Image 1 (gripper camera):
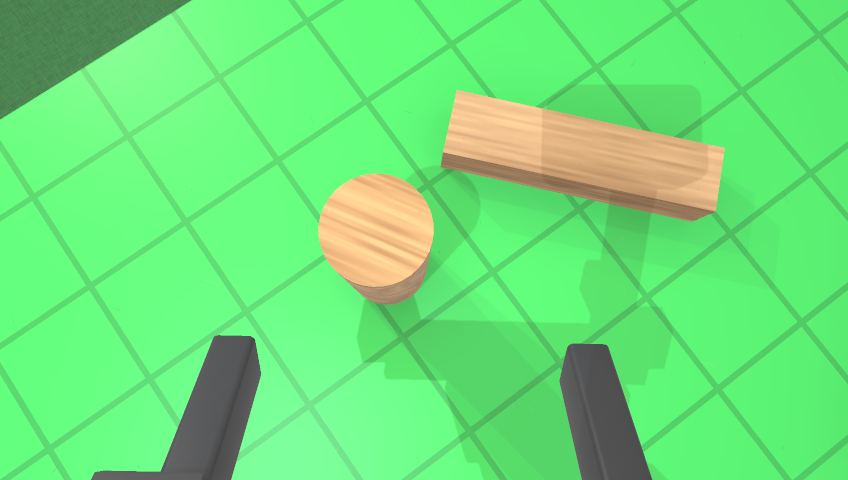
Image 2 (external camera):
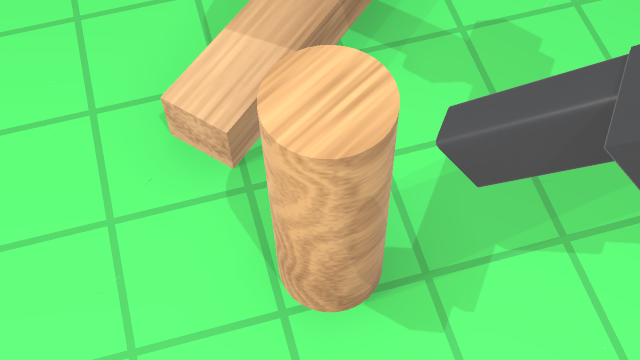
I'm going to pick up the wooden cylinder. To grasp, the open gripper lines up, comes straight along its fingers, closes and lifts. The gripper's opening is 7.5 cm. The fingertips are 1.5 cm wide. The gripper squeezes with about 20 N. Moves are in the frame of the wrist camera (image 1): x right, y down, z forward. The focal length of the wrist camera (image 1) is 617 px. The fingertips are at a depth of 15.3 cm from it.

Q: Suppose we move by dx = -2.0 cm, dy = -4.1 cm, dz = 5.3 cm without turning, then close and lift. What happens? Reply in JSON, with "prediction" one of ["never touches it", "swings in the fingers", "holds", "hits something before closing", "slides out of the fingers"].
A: {"prediction": "holds"}

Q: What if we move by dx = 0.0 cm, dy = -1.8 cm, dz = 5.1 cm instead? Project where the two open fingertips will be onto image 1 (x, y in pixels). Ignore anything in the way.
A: [300, 271] and [527, 277]

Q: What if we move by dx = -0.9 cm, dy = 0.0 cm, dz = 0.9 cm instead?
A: [232, 347] and [519, 353]
